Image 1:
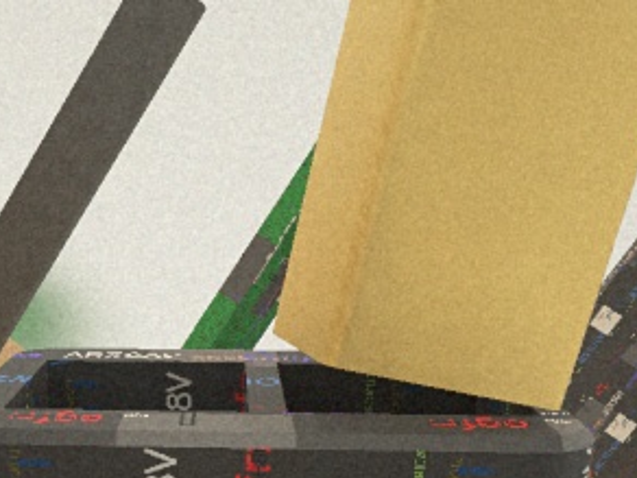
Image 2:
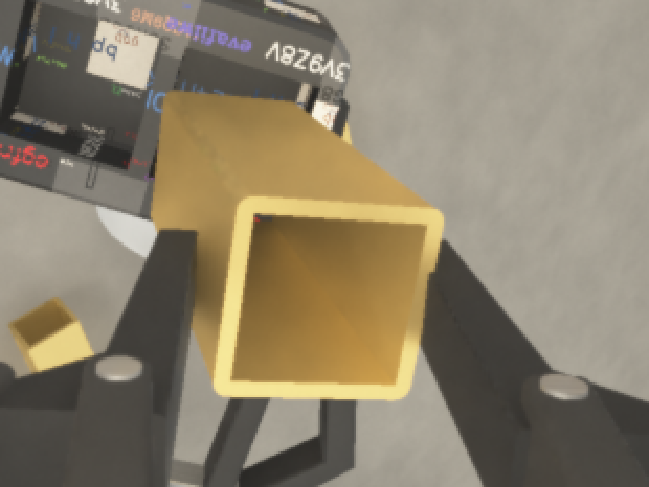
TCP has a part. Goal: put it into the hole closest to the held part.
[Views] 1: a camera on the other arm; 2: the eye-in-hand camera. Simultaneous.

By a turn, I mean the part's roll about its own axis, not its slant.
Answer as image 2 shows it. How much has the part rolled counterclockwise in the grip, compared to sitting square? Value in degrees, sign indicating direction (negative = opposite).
-5
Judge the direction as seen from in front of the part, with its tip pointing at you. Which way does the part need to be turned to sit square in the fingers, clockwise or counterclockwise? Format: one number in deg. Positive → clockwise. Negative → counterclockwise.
5
